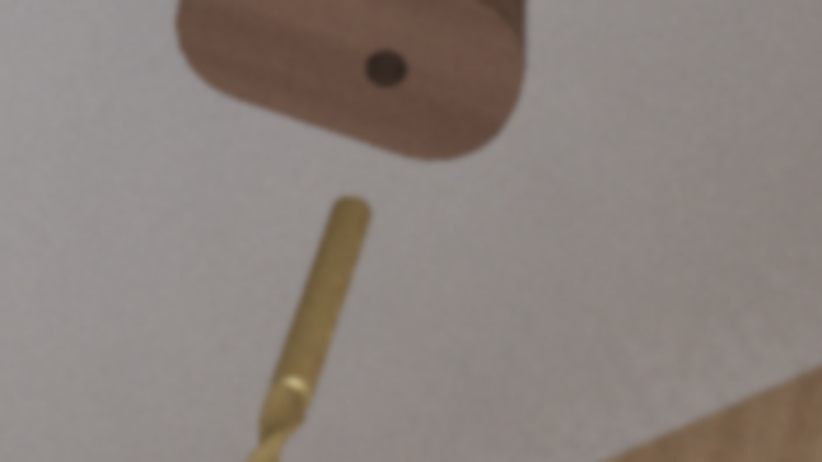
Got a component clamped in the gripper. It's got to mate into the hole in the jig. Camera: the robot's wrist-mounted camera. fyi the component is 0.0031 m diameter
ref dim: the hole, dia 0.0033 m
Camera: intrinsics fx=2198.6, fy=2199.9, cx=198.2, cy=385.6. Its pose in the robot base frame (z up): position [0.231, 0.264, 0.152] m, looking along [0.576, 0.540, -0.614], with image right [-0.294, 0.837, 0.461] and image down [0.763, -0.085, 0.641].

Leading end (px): (352, 209)
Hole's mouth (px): (386, 68)
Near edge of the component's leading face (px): (354, 193)
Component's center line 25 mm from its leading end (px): (278, 429)
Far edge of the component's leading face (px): (351, 226)
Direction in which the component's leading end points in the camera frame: [0.25, -0.64, 0.73]
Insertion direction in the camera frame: [0.13, -0.57, 0.81]
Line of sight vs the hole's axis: 27°
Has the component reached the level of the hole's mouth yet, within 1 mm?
No
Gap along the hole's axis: 1.54 cm
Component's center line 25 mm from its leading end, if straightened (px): (325, 402)
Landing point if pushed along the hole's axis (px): (366, 113)
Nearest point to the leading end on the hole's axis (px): (373, 163)
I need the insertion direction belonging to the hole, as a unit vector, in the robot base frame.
[0.00, 0.60, -0.80]
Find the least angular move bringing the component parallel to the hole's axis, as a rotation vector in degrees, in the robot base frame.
[-5, -6, -5]
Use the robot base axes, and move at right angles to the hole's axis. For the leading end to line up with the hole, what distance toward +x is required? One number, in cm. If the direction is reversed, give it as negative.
-0.42
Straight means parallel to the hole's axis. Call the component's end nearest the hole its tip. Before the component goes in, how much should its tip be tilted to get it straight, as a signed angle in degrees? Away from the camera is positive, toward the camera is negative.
+7°
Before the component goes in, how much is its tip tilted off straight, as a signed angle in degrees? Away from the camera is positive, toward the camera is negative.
-7°
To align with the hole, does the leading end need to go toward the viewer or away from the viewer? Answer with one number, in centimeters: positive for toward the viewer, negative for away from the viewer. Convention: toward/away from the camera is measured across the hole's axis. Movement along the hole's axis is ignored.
0.41
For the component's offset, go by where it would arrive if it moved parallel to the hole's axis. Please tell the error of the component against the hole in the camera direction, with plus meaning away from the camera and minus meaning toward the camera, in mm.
+4.1 mm
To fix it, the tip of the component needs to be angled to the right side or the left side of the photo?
It needs to be angled to the left side.
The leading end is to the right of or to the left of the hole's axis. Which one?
Left
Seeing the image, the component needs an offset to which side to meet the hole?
The right
